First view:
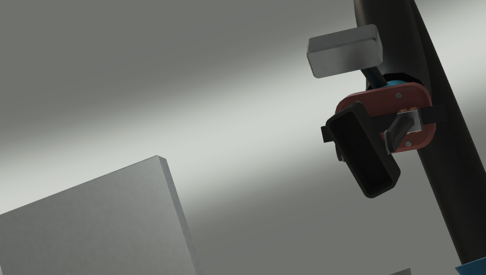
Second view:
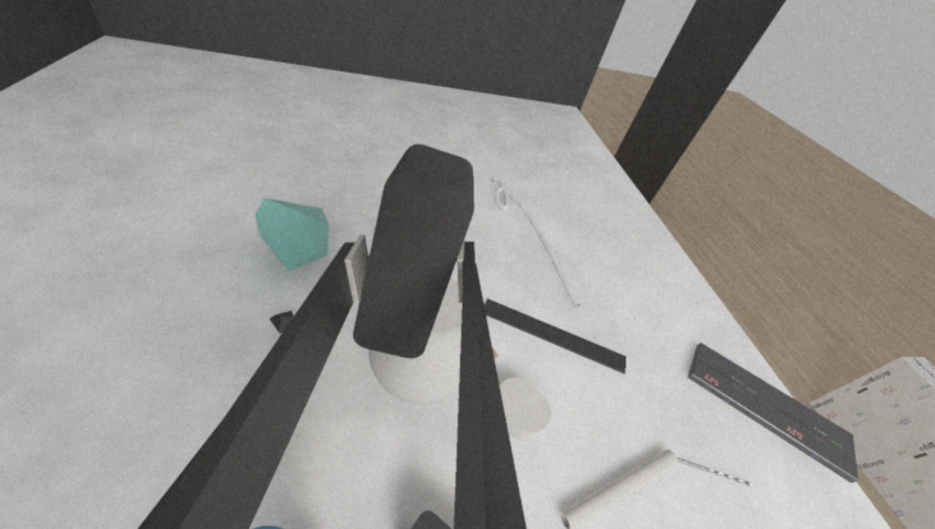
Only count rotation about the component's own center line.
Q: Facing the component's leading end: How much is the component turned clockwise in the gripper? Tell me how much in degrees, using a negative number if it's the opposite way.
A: -18
